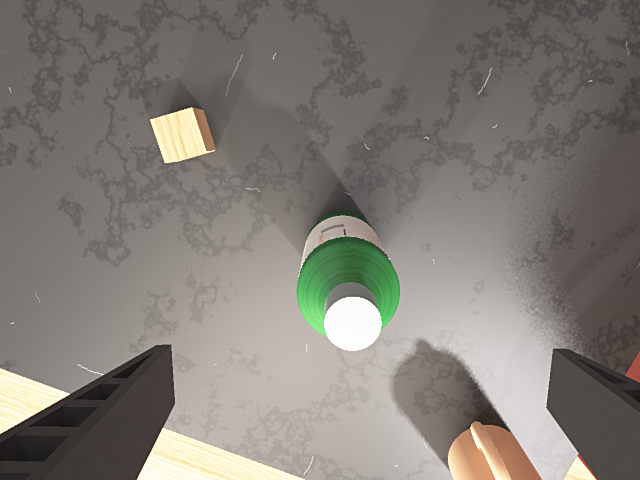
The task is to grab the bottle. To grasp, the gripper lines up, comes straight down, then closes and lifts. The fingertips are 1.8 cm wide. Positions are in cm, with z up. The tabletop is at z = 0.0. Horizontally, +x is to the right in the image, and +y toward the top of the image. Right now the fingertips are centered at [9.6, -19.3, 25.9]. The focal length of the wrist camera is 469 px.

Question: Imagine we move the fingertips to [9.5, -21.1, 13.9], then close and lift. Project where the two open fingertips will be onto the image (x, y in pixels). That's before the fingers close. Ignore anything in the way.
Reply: [246, 296] and [441, 298]

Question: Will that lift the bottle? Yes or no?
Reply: Yes
